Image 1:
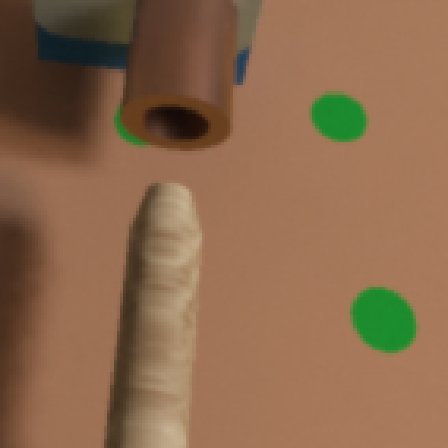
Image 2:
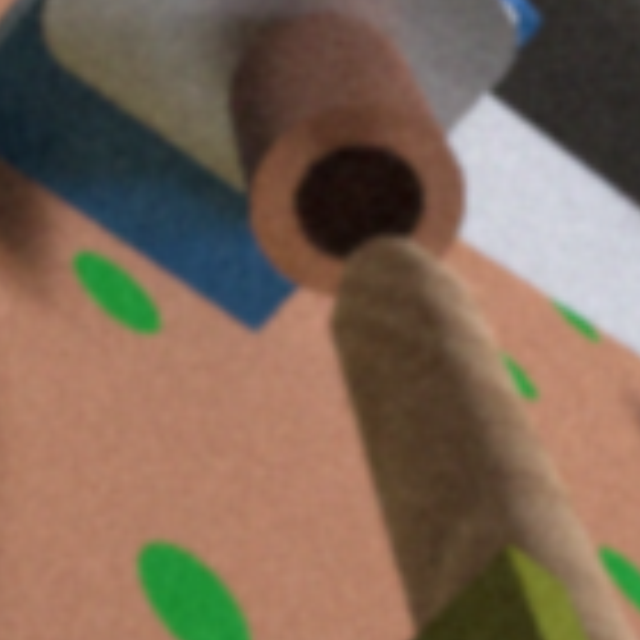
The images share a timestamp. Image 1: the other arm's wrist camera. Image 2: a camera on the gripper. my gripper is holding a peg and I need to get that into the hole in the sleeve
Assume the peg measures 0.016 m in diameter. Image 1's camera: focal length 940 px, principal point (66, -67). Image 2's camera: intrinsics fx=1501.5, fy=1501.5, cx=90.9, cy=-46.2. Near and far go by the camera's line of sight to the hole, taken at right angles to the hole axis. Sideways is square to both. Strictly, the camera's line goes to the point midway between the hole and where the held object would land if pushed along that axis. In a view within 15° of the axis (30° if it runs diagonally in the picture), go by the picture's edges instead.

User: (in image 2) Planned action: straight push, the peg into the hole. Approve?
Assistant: Yes. It's lined up and straight, so guide it straight in.
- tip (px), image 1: (169, 192)
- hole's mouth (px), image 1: (175, 123)
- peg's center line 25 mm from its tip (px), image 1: (159, 302)
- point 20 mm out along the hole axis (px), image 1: (167, 200)
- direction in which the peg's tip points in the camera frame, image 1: [0.16, -0.76, 0.64]
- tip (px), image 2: (386, 276)
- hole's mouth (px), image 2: (358, 203)
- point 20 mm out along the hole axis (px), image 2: (388, 285)
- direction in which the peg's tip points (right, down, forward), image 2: [0.00, -0.31, 0.95]
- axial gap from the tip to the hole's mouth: 18.1 mm
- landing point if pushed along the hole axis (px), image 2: (359, 203)
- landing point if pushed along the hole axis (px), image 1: (175, 123)

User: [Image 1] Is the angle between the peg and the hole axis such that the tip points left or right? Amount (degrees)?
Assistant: 0°
